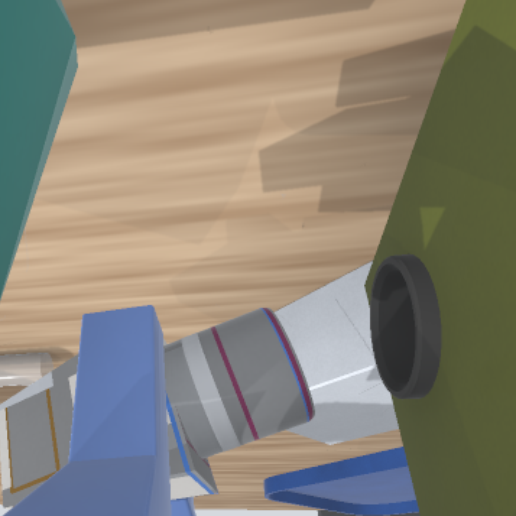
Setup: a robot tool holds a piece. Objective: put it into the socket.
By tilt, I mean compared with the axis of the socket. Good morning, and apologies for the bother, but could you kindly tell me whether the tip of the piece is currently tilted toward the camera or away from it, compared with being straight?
Away
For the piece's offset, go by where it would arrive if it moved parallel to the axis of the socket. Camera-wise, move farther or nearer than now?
Farther
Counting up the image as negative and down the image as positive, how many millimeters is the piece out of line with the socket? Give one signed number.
+4.5 mm
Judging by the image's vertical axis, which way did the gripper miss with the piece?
Down
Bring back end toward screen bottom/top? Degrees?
Toward screen top, 18°
